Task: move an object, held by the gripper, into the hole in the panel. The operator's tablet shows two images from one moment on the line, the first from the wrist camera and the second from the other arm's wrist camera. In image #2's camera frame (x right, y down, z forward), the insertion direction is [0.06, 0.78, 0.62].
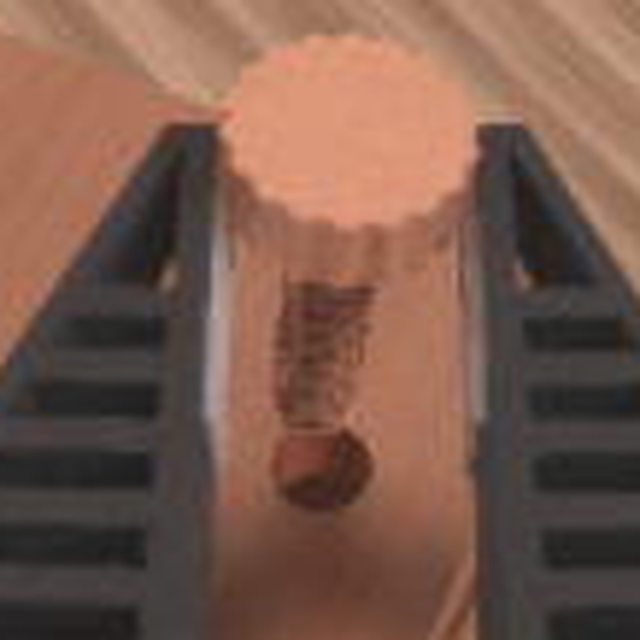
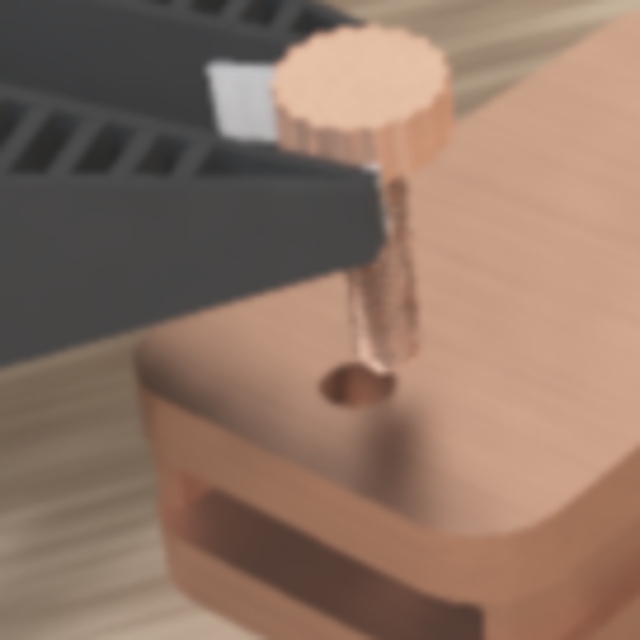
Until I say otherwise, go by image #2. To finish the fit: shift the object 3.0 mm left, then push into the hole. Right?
Not yet. Tilt the object's upper end 5° farther from the camera, pivoting on its leading end. Then make that move, and push it straight in.
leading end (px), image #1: [311, 403]
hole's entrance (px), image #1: [321, 466]
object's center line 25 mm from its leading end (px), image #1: [344, 170]
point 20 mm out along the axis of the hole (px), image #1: [318, 305]
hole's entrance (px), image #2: [358, 384]
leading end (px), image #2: [388, 350]
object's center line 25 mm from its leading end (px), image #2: [363, 116]
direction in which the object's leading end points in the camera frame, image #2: [0.06, 0.72, 0.69]
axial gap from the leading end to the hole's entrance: 3.6 mm
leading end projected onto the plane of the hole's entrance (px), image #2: [391, 383]
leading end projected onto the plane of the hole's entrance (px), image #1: [312, 429]
